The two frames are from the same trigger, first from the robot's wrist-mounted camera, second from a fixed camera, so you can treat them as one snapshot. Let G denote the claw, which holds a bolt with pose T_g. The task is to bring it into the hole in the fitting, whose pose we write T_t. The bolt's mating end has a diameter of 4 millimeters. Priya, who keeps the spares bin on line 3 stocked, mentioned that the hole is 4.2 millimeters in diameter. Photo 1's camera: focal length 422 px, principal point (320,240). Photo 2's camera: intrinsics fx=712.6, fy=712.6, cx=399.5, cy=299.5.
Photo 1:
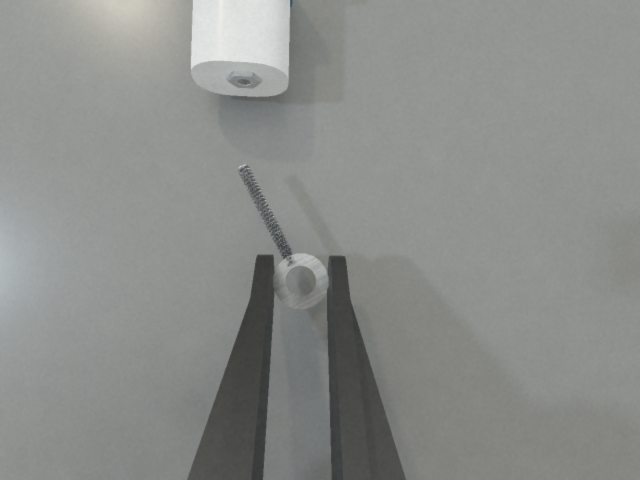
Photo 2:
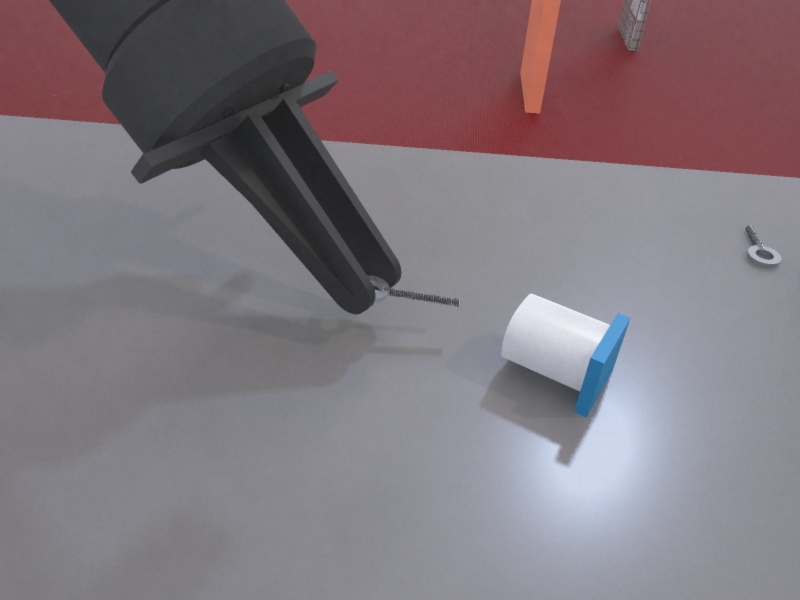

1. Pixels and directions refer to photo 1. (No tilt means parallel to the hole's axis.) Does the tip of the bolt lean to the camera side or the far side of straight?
It leans to the far side, by 9°.
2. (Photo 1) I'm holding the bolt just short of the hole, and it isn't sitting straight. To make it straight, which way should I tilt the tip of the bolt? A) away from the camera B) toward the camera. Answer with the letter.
B
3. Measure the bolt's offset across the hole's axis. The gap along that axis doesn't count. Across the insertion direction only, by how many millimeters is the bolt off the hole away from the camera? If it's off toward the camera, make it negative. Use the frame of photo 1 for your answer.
+1.7 mm
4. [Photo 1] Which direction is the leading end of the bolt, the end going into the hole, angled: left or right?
left
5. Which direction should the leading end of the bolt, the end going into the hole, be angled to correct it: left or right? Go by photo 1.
right
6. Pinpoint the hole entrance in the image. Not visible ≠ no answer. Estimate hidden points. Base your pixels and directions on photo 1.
(244,82)
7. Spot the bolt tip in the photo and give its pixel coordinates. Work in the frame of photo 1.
(242,167)
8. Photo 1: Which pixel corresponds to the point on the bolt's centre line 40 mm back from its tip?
(302,285)
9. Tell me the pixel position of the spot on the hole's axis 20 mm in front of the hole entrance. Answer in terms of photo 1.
(242,147)
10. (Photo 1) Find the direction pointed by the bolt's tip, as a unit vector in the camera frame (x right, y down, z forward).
[-0.46, -0.88, 0.09]
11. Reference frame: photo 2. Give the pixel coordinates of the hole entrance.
(514,322)
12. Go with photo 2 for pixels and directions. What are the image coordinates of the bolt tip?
(459,302)
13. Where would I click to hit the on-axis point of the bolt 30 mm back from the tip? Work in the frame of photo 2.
(390,292)
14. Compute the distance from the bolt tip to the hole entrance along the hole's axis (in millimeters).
25.4 mm
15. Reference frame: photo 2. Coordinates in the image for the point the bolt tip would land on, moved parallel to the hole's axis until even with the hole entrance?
(513,325)
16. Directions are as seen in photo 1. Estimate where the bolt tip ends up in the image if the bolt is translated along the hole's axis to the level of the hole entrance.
(244,84)
